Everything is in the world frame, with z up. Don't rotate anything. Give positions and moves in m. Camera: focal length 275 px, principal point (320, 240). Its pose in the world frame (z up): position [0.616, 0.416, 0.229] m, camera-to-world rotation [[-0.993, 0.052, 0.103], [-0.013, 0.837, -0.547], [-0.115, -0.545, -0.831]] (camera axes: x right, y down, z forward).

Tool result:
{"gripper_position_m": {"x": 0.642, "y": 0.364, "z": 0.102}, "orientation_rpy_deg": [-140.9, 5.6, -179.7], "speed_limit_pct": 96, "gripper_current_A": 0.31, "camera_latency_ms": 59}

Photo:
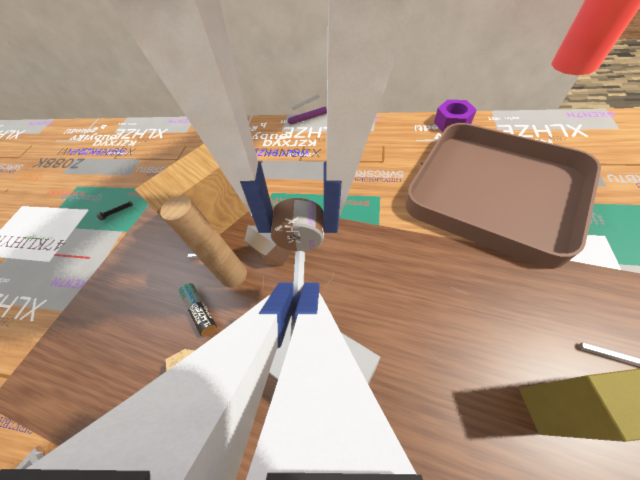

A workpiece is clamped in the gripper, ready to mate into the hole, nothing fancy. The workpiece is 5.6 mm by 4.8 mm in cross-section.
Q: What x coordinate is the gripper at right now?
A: 0.642 m
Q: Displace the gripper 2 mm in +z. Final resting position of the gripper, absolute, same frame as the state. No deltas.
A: {"x": 0.642, "y": 0.364, "z": 0.104}
